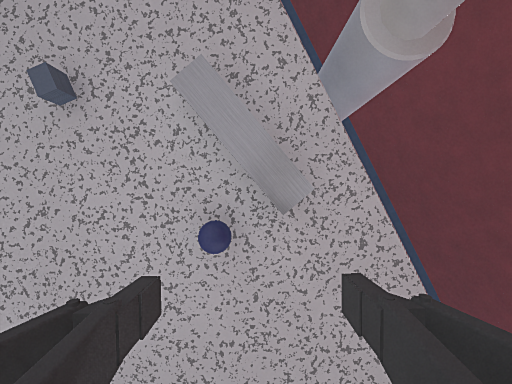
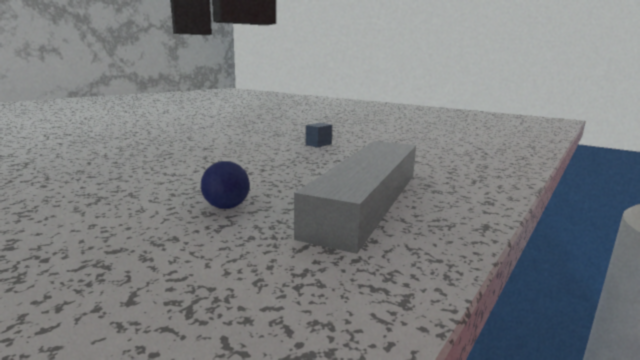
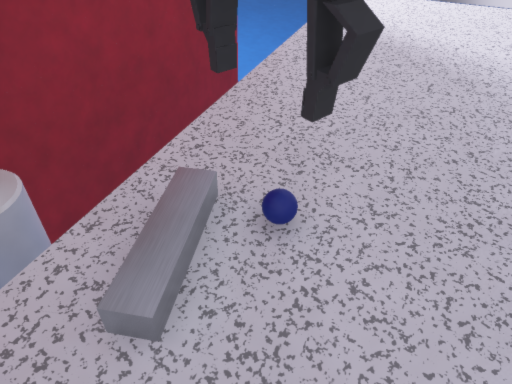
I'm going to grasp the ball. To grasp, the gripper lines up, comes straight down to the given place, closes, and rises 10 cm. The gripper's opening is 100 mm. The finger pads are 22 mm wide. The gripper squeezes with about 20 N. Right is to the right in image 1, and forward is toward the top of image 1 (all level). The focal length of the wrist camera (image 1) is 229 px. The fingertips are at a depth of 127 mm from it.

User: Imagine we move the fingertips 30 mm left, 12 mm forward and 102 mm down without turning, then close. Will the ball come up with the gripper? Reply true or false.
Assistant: true

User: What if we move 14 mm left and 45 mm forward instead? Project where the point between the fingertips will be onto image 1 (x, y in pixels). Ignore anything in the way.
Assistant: [226, 212]

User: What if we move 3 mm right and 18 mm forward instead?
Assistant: [256, 261]
